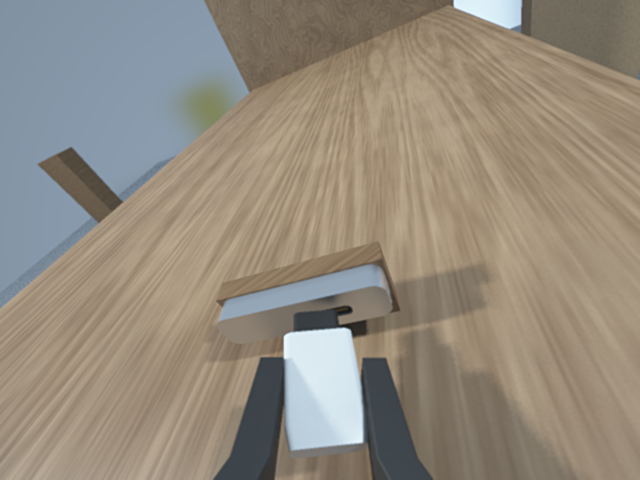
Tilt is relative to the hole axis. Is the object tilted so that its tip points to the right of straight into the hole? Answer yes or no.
no
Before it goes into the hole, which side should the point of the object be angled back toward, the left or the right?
It should be angled back toward the right.
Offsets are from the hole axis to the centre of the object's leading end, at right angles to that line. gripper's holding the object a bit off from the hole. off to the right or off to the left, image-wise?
to the left
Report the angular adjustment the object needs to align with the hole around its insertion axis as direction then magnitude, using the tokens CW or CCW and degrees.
CCW 21
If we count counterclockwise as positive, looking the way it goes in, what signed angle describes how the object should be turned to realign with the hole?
21°
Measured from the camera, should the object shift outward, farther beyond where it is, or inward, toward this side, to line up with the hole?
Outward
